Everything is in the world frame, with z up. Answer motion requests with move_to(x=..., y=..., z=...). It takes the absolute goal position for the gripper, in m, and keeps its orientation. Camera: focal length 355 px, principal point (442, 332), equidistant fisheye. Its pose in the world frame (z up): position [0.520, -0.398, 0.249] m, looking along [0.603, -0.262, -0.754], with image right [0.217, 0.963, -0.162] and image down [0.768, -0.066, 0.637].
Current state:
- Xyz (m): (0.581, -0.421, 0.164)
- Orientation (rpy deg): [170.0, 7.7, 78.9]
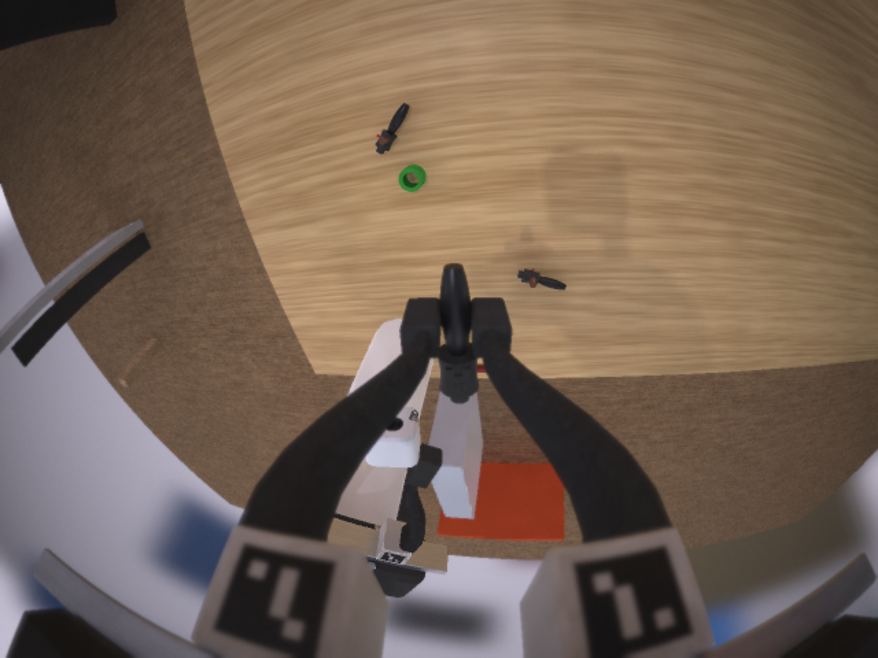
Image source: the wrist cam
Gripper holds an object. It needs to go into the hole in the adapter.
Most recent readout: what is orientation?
[170.0, 7.7, 78.9]
